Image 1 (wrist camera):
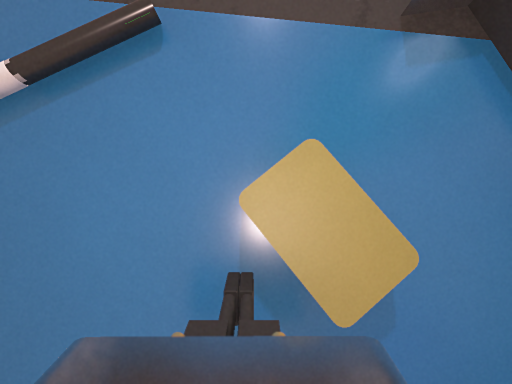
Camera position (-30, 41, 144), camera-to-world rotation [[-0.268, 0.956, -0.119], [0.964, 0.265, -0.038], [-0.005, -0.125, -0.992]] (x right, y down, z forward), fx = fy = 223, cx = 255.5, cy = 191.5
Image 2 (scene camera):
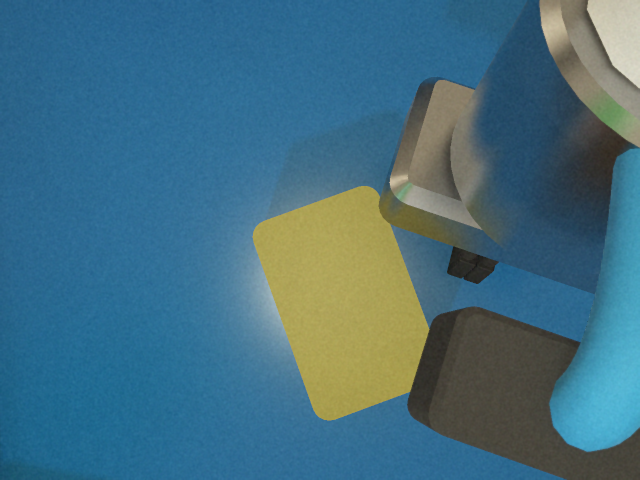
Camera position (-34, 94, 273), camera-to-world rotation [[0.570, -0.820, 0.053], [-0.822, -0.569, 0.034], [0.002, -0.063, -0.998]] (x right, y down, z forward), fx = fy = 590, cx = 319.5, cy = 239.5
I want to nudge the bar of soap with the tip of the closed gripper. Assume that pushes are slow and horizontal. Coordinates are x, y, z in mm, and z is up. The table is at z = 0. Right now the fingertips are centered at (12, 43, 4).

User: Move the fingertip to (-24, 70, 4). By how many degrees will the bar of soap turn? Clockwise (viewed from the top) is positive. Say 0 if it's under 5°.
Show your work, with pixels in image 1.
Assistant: The push goes from (240, 287) to (299, 242).
In image 1, it goes mostly right.
The center of mass is at (320, 227).
The push's line passes through the center of mass.
Pushing right, through the center of mass, slides it with almost no turn.
Answer: 0
